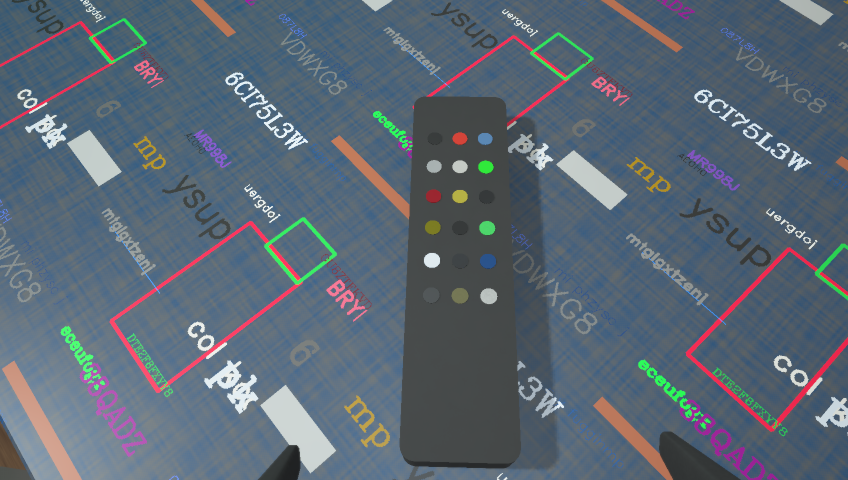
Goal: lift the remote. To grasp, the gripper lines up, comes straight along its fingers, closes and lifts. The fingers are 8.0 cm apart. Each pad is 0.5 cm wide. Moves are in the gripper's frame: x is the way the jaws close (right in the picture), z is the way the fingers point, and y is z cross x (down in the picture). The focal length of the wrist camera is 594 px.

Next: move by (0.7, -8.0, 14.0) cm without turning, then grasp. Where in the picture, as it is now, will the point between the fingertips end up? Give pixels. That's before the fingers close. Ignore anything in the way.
(460, 86)

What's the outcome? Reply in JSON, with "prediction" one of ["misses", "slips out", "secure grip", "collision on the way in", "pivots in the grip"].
{"prediction": "misses"}
